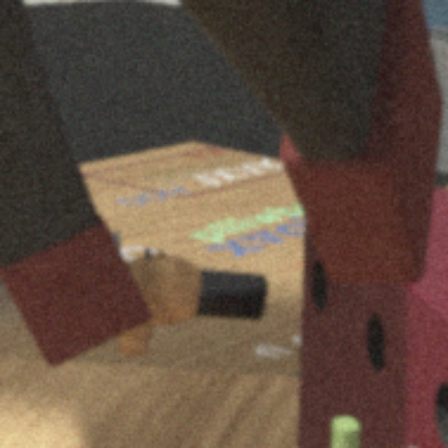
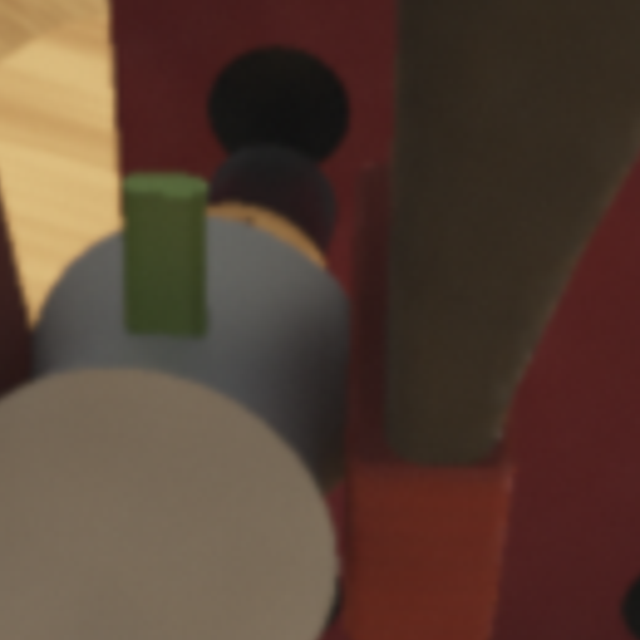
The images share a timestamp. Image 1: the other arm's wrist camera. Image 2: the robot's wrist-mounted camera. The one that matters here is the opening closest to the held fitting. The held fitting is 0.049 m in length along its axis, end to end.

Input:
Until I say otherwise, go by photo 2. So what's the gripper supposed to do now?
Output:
Tilt the held fitting's tail end 6 degrees to the right and 8 degrees away from the viewer, pivoting on its tip. Shift the held fitting 1.5 mm toward the viewer. Then slide it straight in.
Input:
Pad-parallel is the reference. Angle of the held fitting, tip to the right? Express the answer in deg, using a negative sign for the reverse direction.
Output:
5
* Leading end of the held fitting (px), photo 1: (262, 297)
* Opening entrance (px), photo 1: (319, 286)
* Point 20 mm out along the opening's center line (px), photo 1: (218, 293)
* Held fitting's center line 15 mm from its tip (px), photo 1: (184, 291)
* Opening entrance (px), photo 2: (278, 111)
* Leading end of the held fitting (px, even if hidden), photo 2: (272, 206)
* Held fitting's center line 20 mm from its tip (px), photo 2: (225, 322)
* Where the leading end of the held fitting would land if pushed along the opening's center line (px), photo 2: (281, 129)
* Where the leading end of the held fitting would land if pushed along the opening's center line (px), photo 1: (319, 293)
